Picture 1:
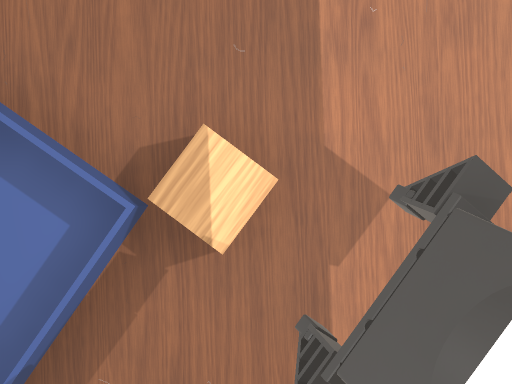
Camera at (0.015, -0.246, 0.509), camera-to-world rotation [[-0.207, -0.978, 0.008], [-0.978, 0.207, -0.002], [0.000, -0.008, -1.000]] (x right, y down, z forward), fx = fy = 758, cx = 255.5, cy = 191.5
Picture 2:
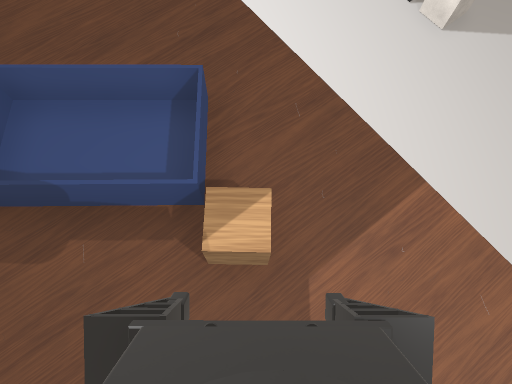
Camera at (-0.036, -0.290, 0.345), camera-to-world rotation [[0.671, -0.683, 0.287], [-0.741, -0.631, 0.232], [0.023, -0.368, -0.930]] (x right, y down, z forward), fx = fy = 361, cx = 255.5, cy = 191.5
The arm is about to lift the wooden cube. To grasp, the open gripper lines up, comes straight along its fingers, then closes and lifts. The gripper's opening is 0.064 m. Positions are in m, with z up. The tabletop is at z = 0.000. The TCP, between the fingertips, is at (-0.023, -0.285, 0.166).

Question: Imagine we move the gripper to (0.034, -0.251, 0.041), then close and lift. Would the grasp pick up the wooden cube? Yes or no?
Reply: No

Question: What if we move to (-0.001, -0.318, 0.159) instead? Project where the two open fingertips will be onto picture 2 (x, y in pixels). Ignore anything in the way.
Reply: (272, 320) and (402, 320)

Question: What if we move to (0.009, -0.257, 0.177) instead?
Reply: (194, 214) and (325, 215)

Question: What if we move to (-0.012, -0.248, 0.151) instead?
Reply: (161, 244) and (279, 245)

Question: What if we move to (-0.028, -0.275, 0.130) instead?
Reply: (181, 305) and (293, 305)

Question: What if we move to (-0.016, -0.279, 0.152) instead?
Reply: (196, 290) and (319, 290)

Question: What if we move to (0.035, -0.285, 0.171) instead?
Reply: (270, 216) and (397, 217)
